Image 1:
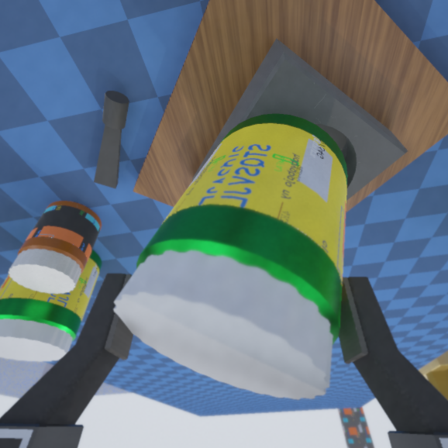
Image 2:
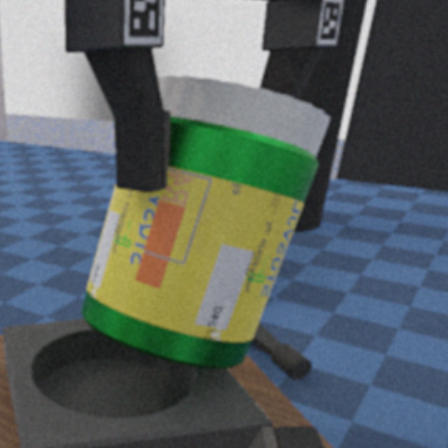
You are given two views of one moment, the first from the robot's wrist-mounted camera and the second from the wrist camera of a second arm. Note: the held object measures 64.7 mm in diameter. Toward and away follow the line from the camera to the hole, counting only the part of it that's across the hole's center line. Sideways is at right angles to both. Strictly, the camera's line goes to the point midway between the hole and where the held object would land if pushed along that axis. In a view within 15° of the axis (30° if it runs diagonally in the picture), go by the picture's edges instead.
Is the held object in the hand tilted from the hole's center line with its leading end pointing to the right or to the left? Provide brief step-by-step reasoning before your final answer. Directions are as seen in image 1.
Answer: Leading end at x=277, y=177
50 mm back along its center line: x=249, y=253
If it were straight, that would be at x=295, y=260
The difference has a component of 41.3 px to the left
At about 2.66 px/mm, that's 41.3 / 2.66 = 15.5 mm
Its back end leans asin(15.5 / 50) = 18° that way, so its leading end points to the right
=> right
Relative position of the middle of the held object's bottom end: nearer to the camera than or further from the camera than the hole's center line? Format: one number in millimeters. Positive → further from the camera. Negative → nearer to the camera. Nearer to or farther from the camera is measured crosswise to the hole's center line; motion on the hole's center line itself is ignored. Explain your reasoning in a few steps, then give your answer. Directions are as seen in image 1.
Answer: Image 1: leading end at x=277, y=177, hole at x=295, y=179
Image 2: leading end at x=159, y=336, hole at x=112, y=367
Let g be the gap along the axis, d the offset away from image 1's camera, and s the offset to the right in image 1
s ≈ -9.3 mm
In image 1 it looks -3.7 mm out along the axis: 0.64 g + 0.76 d + 0.04 s = -3.7
In image 2 it looks 18.0 mm across the axis (right is positive): -0.93 d - 0.37 s = 18.0
Solving: g = 13.4 mm, d = -15.7 mm
=> -15.7
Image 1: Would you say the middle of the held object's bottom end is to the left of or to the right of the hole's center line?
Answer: left
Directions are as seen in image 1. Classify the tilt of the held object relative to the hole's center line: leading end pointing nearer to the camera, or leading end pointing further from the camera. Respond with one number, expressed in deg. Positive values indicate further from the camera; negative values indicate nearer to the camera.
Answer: 9
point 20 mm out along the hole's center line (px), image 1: x=303, y=203
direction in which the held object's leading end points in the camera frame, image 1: [0.31, -0.70, 0.64]
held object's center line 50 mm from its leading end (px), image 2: x=200, y=210
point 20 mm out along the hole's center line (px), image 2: x=113, y=323
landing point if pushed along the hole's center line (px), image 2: x=157, y=365
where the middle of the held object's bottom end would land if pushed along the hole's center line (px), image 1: x=273, y=162
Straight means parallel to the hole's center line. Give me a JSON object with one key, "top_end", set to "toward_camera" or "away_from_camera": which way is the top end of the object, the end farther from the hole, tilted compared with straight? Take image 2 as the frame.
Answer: {"top_end": "away_from_camera"}
